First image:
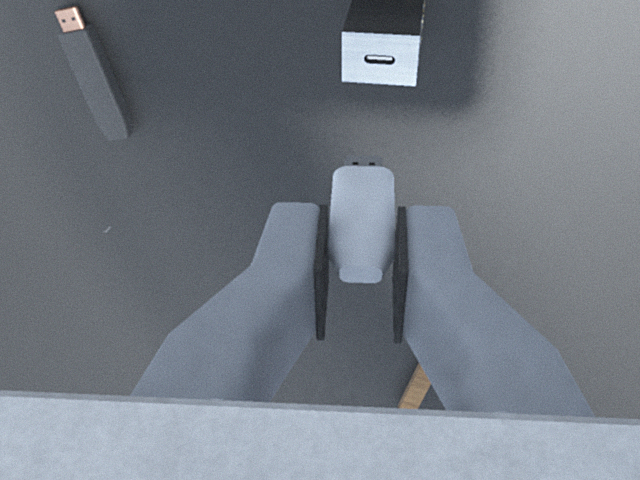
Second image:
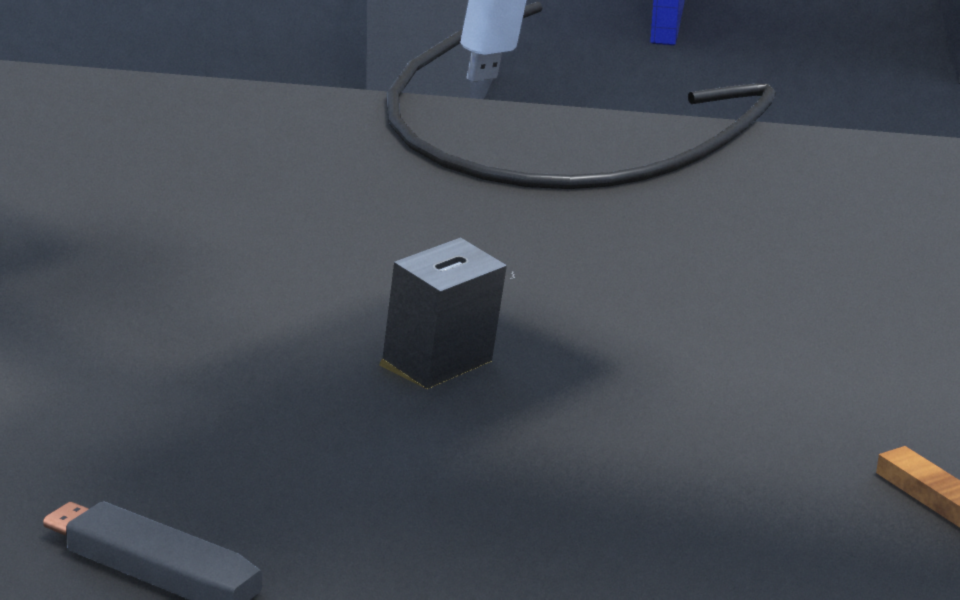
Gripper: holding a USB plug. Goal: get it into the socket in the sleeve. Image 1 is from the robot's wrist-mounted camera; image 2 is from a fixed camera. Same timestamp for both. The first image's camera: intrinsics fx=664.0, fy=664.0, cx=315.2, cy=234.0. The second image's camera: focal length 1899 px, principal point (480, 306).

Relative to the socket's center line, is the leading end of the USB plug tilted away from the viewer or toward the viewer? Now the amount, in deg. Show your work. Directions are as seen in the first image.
If it were straight, the USB plug would be seen about 37° from end-on
It's seen about 36° from end-on
Its rear end leans 37 - 36 = 1° toward the viewer, so its leading end points away from the viewer
=> Away, 1 degree

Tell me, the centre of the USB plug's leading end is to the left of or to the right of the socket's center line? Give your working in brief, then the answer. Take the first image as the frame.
Leading end at (363, 159), socket at (379, 59)
Gap along the axis ≈ 44.8 mm
Pushed straight in, it lands at (383, 61)
Its miss has a component of 4.1 px to the right
Scale that way ≈ 3.68 px/mm
Offset = 4.1 / 3.68 = 1.1 mm
=> Right

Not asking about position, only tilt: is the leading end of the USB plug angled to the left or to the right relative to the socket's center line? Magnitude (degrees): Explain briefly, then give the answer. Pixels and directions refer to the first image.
Leading end at (363, 159)
30 mm back along its center line: (361, 252)
If it were straight, that would be at (345, 252)
The difference has a component of 15.5 px to the right
At about 5.23 px/mm, that's 15.5 / 5.23 = 3.0 mm
Its rear end leans asin(3.0 / 30) = 6° that way, so its leading end points to the left
=> Left, 6 degrees
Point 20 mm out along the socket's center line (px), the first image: (371, 98)
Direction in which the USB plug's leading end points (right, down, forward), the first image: [0.07, -0.68, 0.73]
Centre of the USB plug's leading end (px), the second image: (481, 78)
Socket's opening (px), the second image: (450, 263)
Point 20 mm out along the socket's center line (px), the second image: (461, 183)
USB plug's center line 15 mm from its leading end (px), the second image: (495, 10)
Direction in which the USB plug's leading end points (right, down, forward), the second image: [-0.19, 0.88, 0.43]
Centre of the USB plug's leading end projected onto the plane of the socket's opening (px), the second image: (455, 263)
